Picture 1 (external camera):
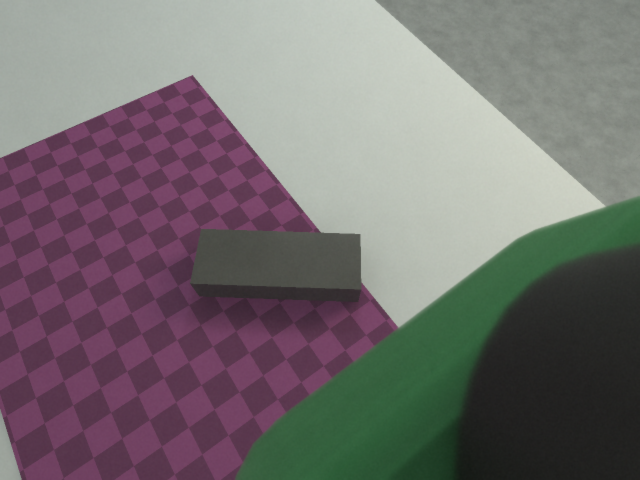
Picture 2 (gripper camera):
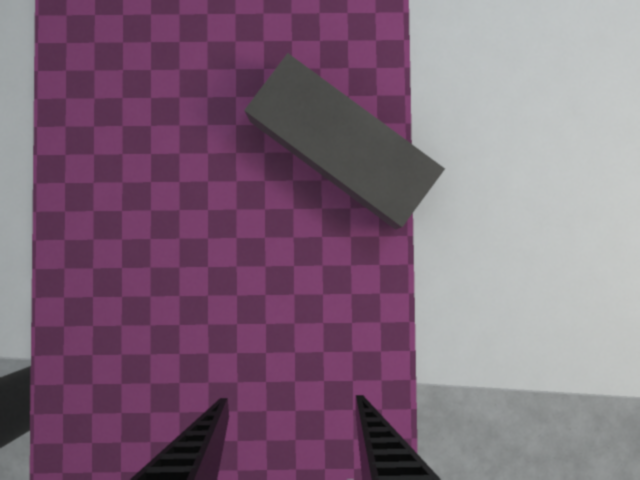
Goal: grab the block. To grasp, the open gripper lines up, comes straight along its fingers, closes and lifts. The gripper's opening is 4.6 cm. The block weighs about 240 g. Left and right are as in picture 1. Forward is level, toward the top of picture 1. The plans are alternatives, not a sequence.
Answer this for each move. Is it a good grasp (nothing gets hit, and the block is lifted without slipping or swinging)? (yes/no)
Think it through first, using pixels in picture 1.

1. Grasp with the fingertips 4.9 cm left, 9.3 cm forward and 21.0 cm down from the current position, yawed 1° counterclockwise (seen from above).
Open fingertips: (266, 327) and (307, 298)
Their height above the table: 0.5 cm
Way in: a finger hits the block at (314, 287).
Answer: no

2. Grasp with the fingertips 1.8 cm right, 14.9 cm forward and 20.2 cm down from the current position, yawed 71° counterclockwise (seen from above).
Open fingertips: (351, 233) and (366, 274)
Their height above the table: 1.3 cm
Way in: clear.
The fingers overlap it by 1.8 cm from their tips.
They meet a corner or a slope.
That's too steep for friction to hold.
Answer: no
